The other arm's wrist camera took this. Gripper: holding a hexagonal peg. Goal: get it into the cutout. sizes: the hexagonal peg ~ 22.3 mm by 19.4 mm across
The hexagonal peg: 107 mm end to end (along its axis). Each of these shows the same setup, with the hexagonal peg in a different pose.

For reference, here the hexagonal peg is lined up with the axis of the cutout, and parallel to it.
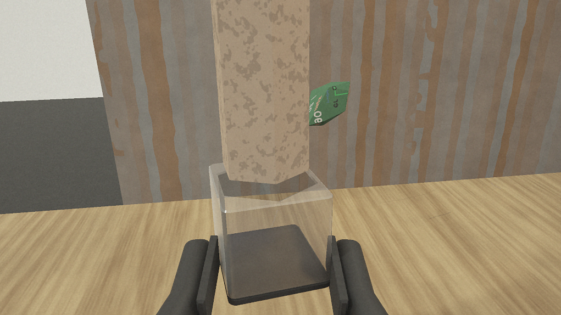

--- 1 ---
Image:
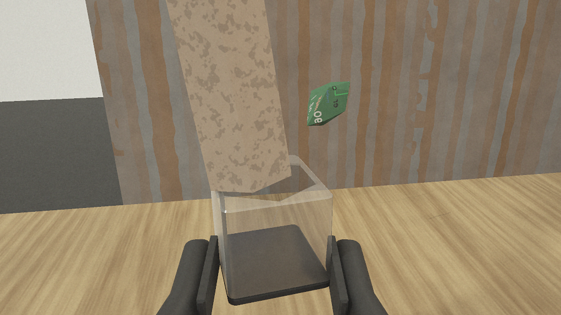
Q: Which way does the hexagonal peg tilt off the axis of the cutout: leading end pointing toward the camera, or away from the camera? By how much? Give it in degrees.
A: Toward, 1°

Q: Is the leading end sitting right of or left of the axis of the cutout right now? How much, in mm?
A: Left, 4 mm

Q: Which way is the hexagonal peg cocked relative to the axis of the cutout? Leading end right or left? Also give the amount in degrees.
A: Right, 8°

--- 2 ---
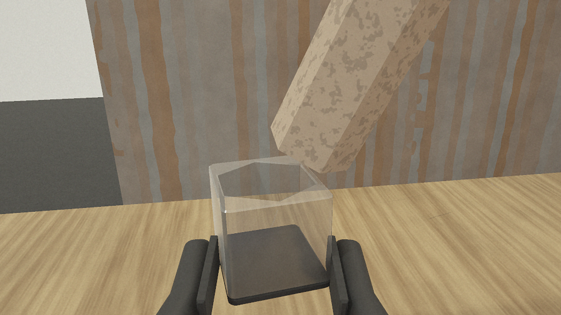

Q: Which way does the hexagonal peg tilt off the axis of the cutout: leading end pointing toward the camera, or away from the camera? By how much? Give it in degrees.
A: Away, 8°

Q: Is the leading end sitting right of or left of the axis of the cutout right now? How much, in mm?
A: Right, 11 mm

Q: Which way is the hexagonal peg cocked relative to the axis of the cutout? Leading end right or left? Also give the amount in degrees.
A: Left, 25°

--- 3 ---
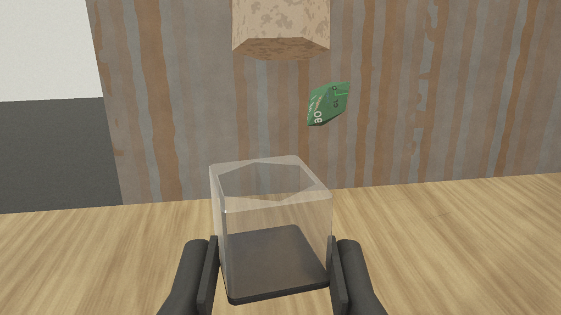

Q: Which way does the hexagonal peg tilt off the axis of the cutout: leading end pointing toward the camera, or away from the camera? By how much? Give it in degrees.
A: Toward, 20°

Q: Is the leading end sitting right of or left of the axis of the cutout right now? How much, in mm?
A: Right, 4 mm

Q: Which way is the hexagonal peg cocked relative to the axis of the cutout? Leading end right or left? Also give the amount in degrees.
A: Left, 2°
